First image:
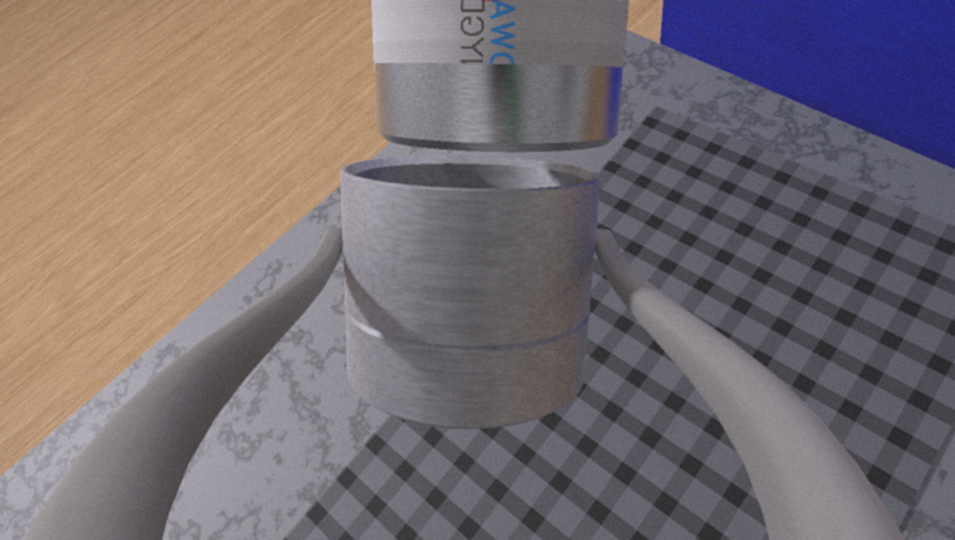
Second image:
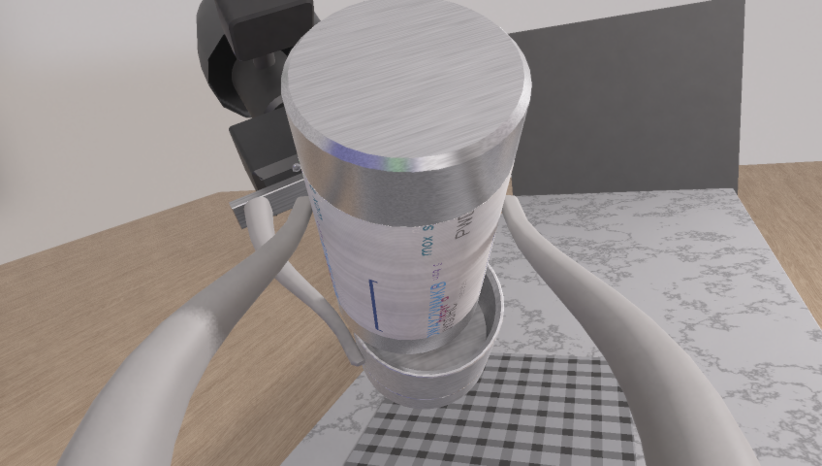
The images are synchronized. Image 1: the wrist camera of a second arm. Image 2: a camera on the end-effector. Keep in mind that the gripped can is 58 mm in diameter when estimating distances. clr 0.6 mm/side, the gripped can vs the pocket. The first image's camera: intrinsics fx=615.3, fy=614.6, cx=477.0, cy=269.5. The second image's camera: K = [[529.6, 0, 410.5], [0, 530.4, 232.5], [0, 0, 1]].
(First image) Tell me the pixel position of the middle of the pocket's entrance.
[471, 169]

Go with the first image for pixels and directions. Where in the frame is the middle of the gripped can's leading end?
[496, 138]

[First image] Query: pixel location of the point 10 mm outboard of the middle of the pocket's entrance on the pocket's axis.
[472, 129]

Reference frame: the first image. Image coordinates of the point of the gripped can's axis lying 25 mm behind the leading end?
[498, 29]

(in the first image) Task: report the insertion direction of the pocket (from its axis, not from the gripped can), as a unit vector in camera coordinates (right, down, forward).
[-0.03, 0.96, 0.28]

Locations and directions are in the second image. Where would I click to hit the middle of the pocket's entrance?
[426, 299]

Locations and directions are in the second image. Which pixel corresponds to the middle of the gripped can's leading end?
[407, 287]

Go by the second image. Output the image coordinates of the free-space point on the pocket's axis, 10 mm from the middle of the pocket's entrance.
[426, 289]

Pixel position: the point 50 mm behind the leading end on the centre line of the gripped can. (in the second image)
[407, 219]

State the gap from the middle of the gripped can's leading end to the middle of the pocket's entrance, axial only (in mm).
8 mm

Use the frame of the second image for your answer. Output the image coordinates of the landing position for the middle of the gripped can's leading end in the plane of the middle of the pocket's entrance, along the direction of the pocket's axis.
[407, 295]

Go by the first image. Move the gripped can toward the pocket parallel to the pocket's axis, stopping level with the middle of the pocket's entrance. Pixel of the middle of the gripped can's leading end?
[494, 172]

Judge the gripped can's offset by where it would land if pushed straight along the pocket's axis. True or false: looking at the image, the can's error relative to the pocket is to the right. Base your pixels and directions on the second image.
False

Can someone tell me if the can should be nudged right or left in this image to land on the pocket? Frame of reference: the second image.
It should be nudged right.

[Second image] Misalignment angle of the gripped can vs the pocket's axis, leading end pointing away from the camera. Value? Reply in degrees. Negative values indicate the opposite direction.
-2

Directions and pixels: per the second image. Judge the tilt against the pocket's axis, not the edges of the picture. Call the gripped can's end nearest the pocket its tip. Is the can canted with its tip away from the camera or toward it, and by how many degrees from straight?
Tip toward the camera, 2°
